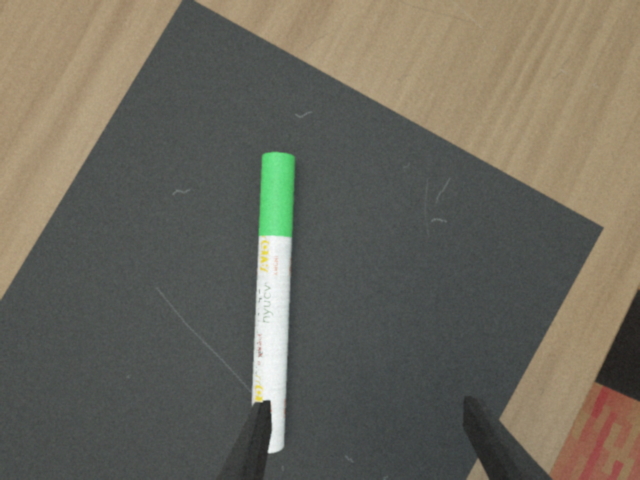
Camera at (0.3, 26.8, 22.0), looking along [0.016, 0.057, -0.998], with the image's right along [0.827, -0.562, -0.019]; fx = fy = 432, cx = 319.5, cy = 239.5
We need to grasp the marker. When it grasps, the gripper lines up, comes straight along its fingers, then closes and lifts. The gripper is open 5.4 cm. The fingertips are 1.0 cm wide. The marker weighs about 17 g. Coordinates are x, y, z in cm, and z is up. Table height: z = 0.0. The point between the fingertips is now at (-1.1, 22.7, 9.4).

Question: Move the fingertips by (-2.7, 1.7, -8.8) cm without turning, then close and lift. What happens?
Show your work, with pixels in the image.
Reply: Open fingertips: (231, 353) and (341, 351)
Their height above the table: 0.6 cm
Way in: clear.
The fingers overlap it by 1.2 cm from their tips.
Width at the pads: 1.6 cm
Once gripped, the pads press on it head-on.
Weight: about 17 g
Center of mass: (273, 297)
The pads can hold that.
Answer: It's held firmly, and lifts cleanly.

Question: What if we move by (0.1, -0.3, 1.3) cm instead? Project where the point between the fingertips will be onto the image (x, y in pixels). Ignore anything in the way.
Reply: (383, 437)
